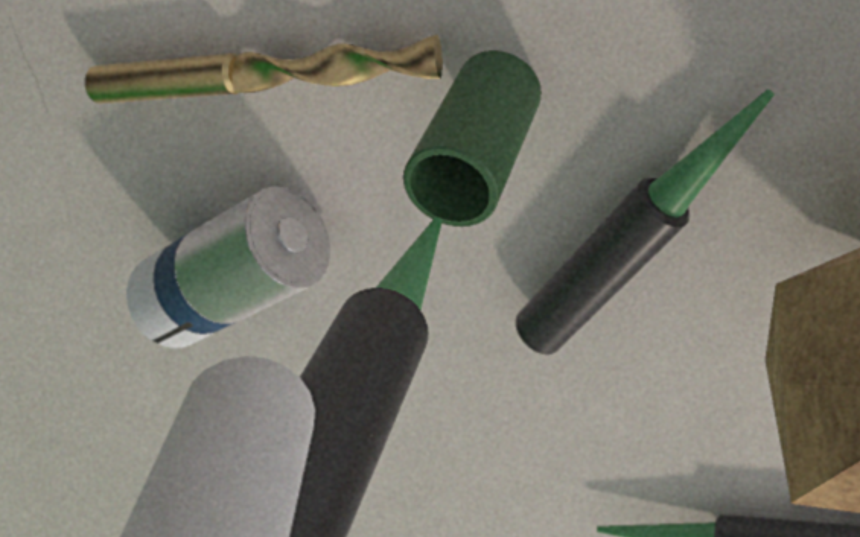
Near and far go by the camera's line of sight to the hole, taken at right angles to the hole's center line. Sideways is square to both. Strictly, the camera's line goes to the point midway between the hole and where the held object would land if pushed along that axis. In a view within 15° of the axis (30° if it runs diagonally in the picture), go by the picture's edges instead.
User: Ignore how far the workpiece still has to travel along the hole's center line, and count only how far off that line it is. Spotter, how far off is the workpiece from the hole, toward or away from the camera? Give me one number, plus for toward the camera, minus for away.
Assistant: +1.3 mm
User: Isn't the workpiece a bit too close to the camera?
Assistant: Yes
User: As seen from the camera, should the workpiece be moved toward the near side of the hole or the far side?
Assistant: far
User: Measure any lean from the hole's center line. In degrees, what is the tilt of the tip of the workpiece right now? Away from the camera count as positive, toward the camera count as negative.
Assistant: +14°
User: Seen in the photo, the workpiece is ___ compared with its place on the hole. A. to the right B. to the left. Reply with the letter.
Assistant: A
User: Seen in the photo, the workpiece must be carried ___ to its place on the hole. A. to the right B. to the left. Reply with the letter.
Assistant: B
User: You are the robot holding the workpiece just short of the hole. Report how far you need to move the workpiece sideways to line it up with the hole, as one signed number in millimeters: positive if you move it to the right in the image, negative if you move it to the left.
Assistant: -0.6 mm
